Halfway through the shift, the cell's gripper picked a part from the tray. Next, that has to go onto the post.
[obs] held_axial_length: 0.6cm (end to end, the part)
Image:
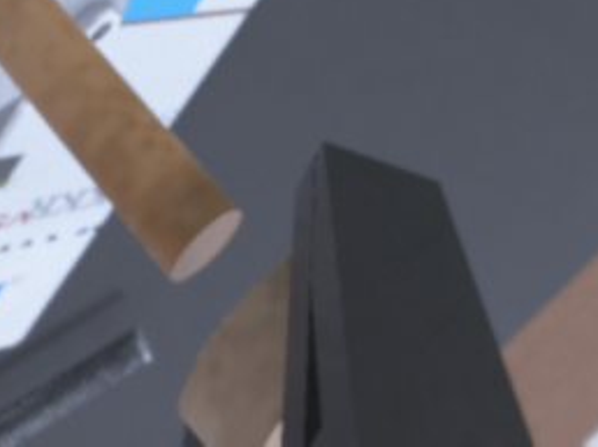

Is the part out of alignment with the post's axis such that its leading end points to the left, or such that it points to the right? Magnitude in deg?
2° left
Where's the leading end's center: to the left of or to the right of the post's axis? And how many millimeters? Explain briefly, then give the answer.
Leading end at (261,323), post at (206,245)
Gap along the axis ≈ 6.4 mm
Pushed straight on, it lands at (199,248)
Its miss has a component of 7.0 px to the left
Scale that way ≈ 15.57 px/mm
Offset = 7.0 / 15.57 = 0.4 mm
Answer: 0.4 mm left
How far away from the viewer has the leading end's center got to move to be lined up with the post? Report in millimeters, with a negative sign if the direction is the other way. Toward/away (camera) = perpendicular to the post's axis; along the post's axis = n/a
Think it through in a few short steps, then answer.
Leading end at (261,323), post at (206,245)
Gap along the axis ≈ 6.4 mm
Pushed straight on, it lands at (199,248)
Its miss has a component of 3.4 px toward the viewer
Scale that way ≈ 4.16 px/mm
Offset = 3.4 / 4.16 = 0.8 mm
Answer: +0.8
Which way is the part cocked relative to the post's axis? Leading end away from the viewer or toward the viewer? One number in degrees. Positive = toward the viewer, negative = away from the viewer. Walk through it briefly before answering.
If it were straight, the part would be seen about 77° from end-on
It's seen about 75° from end-on
Its back end leans 77 - 75 = 2° toward the viewer, so its leading end points away from the viewer
Answer: -2
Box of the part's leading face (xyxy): [177, 231, 338, 416]
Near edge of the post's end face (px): (197,235)
